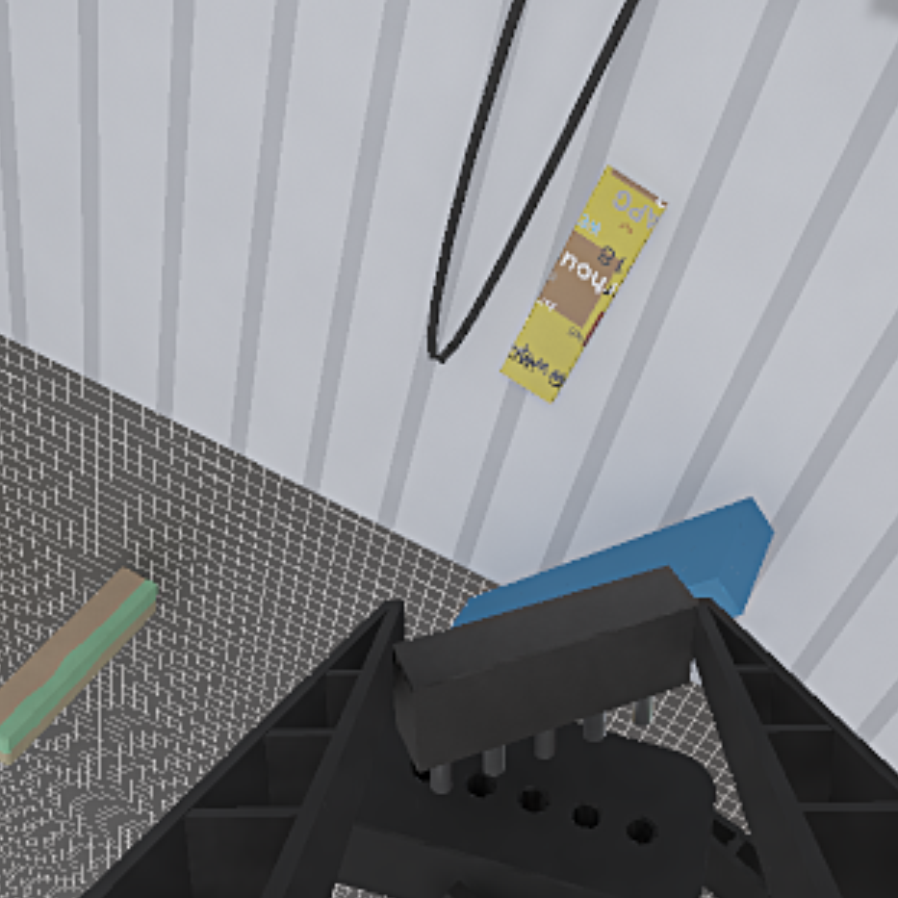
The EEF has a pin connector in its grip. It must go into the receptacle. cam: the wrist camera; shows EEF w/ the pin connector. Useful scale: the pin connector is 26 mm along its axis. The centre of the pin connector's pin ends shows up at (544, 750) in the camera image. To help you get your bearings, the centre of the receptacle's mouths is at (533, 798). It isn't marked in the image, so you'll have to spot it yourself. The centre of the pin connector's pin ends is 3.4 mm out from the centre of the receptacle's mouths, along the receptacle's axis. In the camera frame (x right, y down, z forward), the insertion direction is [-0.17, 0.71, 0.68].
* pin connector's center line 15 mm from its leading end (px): (546, 679)
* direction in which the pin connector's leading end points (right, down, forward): [-0.02, 0.75, 0.66]
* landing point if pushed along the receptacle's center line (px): (540, 764)

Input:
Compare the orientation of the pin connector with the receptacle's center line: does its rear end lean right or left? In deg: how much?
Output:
9° left

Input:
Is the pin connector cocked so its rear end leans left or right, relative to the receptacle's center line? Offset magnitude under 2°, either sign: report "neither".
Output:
left

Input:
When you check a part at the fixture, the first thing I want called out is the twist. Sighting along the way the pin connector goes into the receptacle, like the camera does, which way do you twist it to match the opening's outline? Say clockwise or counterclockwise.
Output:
clockwise

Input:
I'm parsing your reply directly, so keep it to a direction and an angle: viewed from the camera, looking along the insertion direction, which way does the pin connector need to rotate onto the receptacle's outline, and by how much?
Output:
clockwise 37°

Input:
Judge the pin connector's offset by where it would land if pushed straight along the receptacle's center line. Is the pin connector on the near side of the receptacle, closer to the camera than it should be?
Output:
No

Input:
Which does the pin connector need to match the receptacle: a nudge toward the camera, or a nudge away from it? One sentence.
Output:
It needs a nudge toward the camera.

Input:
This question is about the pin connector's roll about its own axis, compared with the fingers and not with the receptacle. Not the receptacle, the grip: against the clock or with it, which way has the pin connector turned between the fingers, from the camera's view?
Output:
against

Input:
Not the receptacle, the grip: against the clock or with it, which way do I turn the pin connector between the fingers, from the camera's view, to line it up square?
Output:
with
